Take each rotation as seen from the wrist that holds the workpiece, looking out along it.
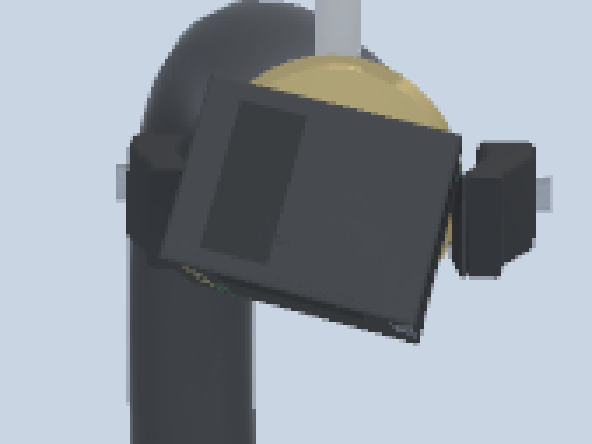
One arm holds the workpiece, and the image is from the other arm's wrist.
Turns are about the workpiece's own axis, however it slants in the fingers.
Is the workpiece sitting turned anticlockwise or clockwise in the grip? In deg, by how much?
13 degrees anticlockwise
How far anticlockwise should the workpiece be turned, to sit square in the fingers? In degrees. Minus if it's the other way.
-13
